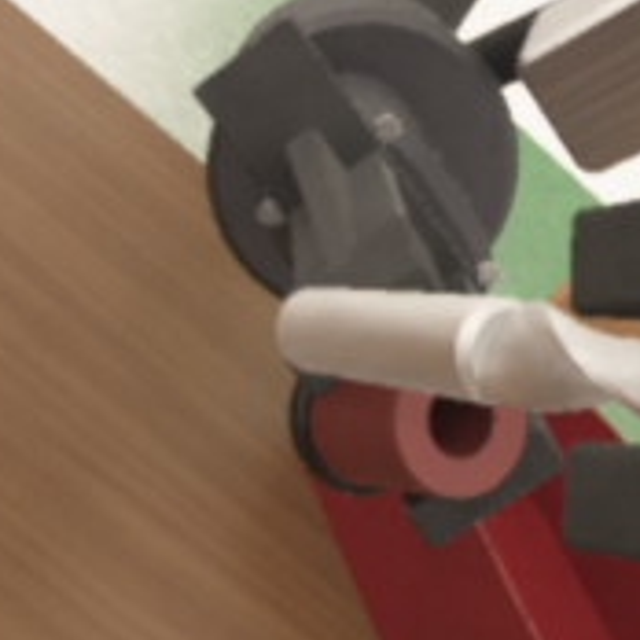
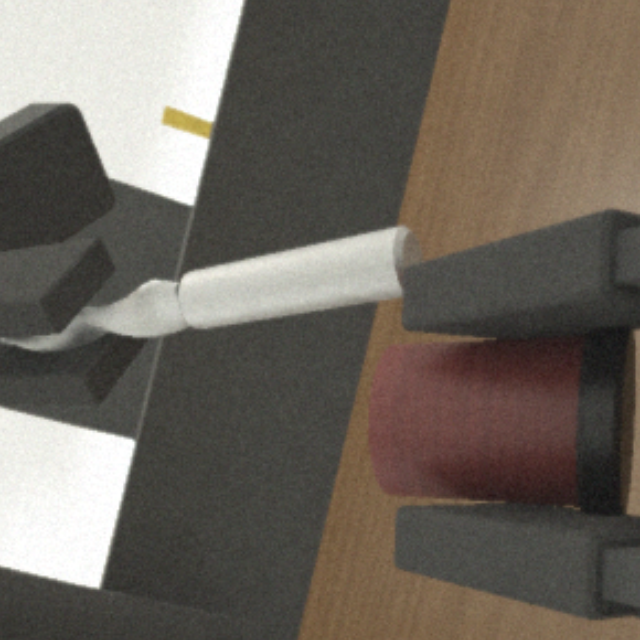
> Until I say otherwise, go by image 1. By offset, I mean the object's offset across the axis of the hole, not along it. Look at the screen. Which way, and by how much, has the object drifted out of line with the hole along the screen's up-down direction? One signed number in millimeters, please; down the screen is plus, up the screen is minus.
-11.0 mm

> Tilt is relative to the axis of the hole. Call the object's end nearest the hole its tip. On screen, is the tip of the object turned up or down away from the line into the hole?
up

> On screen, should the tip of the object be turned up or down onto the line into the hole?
down

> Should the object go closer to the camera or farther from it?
Farther

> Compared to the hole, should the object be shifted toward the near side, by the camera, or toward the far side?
Toward the far side, 21.4 mm.
